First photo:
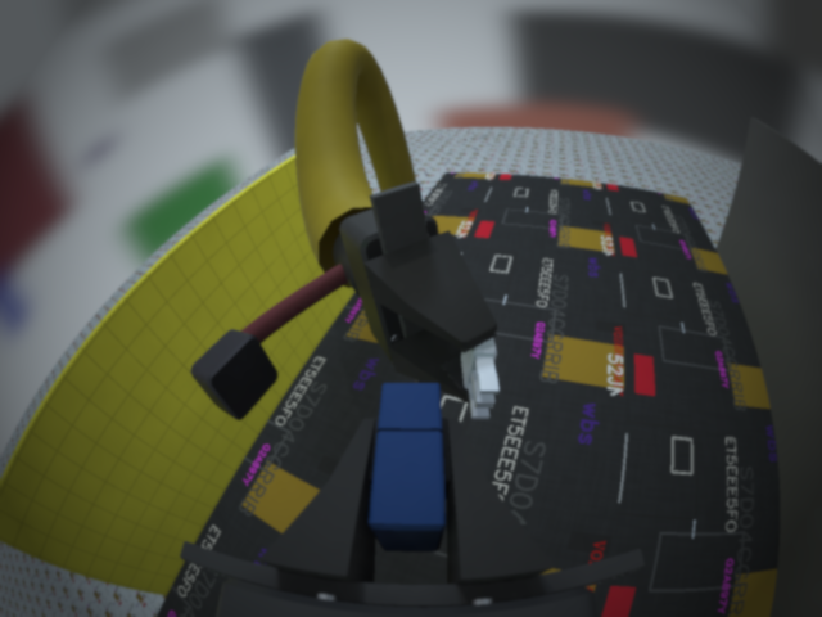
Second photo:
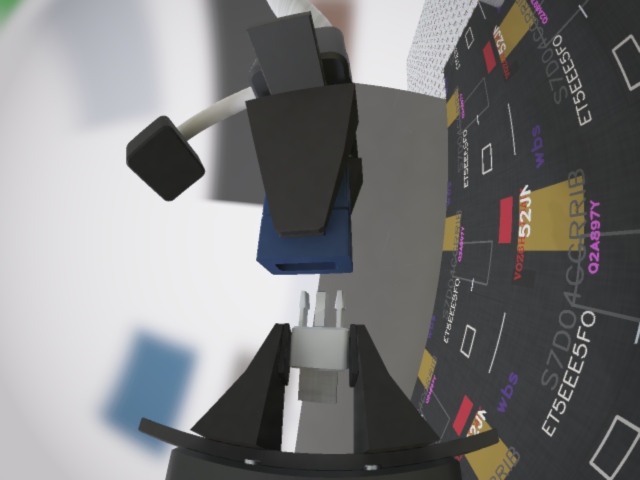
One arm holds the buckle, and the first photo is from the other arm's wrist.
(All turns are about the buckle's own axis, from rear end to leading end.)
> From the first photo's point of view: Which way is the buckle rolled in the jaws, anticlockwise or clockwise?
clockwise
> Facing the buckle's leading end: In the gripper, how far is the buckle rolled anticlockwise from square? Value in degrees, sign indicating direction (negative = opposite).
-12
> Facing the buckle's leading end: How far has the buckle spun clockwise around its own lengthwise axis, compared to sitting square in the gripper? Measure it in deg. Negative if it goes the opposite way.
+12
